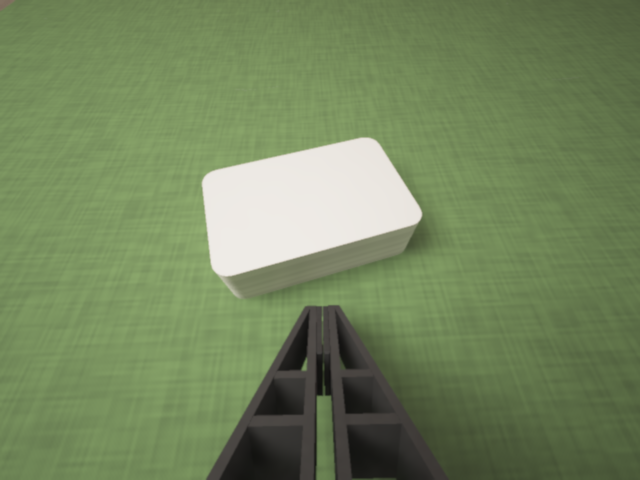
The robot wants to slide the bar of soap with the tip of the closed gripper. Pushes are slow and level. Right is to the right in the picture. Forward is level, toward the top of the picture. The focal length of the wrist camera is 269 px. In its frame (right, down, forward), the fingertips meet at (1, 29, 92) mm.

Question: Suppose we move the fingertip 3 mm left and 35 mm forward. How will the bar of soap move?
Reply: It slides along with almost no turn.

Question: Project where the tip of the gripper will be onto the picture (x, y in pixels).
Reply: (316, 237)
